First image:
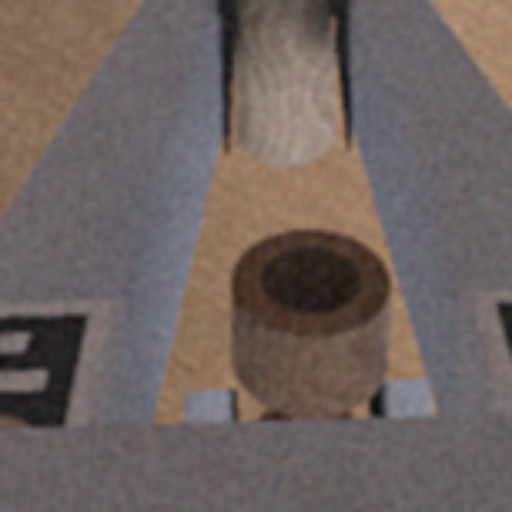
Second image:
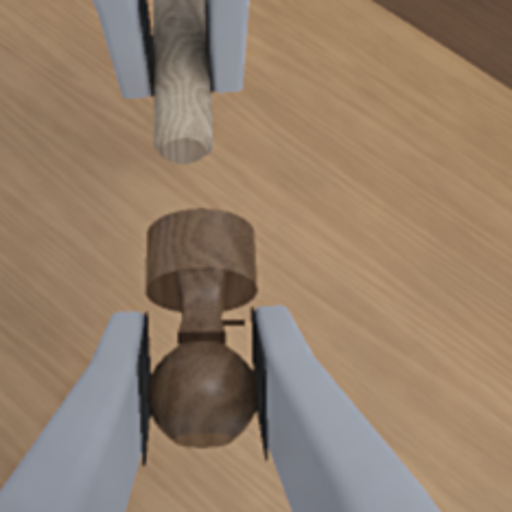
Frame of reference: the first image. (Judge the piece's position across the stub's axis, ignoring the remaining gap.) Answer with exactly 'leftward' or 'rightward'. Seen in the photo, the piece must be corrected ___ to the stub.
leftward
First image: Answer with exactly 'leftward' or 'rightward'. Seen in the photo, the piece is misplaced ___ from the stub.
rightward
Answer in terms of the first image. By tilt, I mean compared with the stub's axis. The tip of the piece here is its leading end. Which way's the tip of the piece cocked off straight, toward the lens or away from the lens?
Toward
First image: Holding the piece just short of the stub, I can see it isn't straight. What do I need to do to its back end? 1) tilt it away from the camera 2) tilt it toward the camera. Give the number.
2
